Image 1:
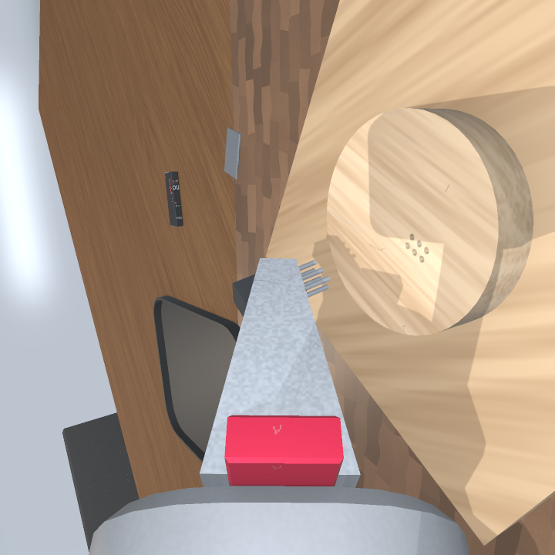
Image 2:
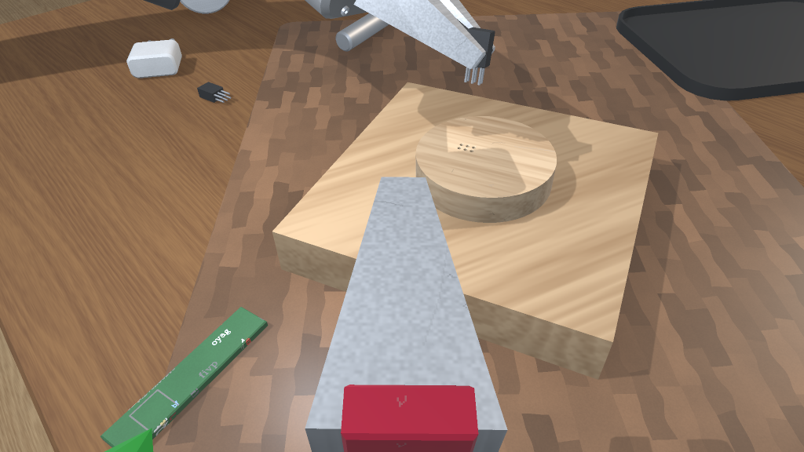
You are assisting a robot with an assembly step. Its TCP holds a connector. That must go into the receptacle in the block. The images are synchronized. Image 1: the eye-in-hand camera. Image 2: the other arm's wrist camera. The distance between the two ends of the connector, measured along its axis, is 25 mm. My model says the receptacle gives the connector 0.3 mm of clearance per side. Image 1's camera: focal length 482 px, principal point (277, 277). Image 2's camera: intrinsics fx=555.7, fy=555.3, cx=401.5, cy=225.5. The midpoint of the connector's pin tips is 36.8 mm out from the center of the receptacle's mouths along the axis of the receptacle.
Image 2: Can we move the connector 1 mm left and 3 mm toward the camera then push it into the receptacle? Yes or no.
No. Swing the connector's tail end 4° left and 15° toward the camera, pivoting on its leading end. Then make that move, and guide it straight in.
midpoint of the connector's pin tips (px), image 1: (321, 274)
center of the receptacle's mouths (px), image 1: (416, 248)
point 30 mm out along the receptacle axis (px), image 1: (343, 261)
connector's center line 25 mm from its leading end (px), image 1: (242, 307)
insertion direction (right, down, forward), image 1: [0.84, -0.16, 0.51]
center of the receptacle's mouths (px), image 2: (466, 147)
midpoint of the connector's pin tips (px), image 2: (473, 82)
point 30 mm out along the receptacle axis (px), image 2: (470, 98)
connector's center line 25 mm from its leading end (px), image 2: (481, 30)
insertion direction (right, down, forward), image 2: [0.02, 0.73, 0.68]
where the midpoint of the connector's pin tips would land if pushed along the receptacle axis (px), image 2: (468, 144)
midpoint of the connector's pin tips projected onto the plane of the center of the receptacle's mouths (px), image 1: (411, 256)

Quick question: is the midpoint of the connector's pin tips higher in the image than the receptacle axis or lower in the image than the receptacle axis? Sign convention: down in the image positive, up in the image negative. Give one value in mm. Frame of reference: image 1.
2

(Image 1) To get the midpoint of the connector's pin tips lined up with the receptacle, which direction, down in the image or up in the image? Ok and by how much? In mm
up, 2 mm
